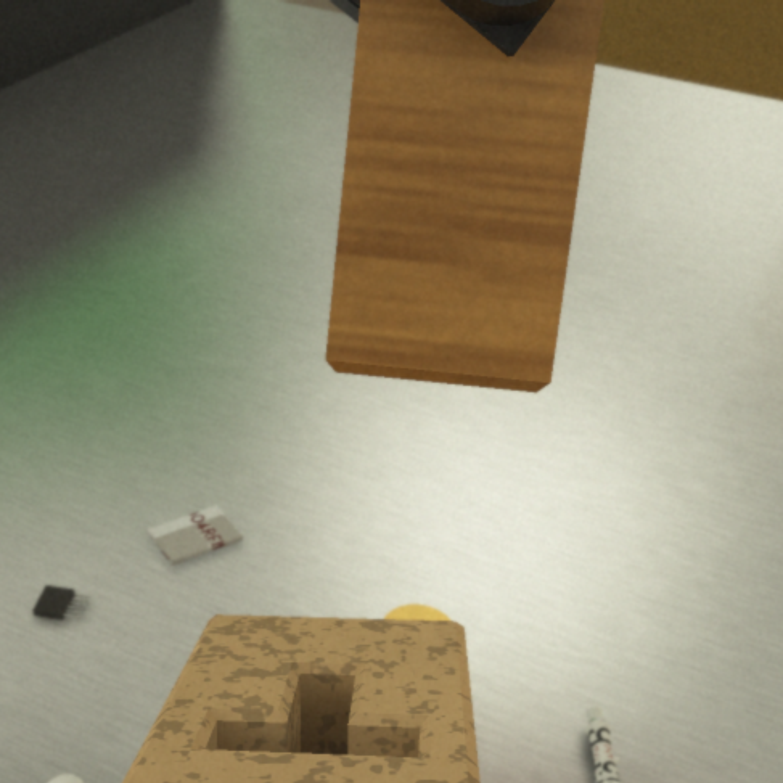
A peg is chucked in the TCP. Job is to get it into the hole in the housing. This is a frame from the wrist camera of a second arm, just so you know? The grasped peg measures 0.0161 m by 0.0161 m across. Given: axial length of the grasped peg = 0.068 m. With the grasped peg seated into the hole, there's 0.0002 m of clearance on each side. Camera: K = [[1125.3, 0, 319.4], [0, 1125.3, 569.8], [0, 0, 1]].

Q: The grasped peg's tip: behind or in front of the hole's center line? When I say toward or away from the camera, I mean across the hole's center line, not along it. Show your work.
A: Tip at [431, 379], hole at [319, 704]
Gap along the axis ≈ 26.1 mm
Pushed straight in, it lands at [422, 687]
Its miss has a component of 18.9 px away from the viewer
Scale that way ≈ 4.82 px/mm
Offset = 18.9 / 4.82 = 3.9 mm
Answer: behind
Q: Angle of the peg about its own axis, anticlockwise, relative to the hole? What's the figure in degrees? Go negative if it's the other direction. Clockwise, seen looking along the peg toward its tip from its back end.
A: 2
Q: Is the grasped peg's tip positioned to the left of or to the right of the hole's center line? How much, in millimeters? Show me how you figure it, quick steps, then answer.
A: Tip at [431, 379], hole at [319, 704]
Gap along the axis ≈ 26.1 mm
Pushed straight in, it lands at [422, 687]
Its miss has a component of 102.7 px to the right
Scale that way ≈ 11.94 px/mm
Offset = 102.7 / 11.94 = 8.6 mm
Answer: 8.6 mm right
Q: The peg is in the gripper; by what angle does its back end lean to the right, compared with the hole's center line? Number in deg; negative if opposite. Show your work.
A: Tip at [431, 379]
20 mm back along its center line: [462, 109]
If it were straight, that would be at [438, 104]
The difference has a component of 25.9 px to the right
At about 13.58 px/mm, that's 25.9 / 13.58 = 1.9 mm
Its back end leans asin(1.9 / 20) = 5° that way, so its tip points to the left
Answer: 5
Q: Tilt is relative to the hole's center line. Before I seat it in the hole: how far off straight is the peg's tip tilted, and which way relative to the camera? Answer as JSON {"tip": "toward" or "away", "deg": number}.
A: {"tip": "toward", "deg": 6}
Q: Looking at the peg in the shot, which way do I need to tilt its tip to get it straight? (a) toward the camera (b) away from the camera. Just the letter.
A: b
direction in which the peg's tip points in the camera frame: [-0.10, 0.97, 0.20]
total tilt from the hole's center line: 8°
